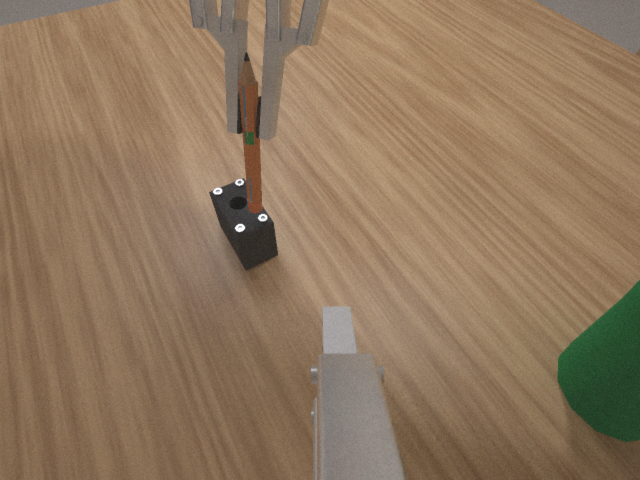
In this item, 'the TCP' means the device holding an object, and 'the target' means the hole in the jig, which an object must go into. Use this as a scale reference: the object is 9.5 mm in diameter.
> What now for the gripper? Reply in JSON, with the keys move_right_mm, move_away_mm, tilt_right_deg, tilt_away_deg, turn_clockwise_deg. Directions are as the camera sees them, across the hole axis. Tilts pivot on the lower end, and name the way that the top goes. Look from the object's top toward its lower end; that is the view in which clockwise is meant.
{"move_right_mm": -10.9, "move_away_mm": 18.9, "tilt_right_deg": -5, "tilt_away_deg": -3, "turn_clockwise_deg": 0}
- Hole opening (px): [238, 202]
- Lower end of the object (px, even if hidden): [255, 209]
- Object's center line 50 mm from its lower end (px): [251, 149]
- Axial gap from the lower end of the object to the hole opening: 12 mm
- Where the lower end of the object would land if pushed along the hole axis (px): [257, 219]
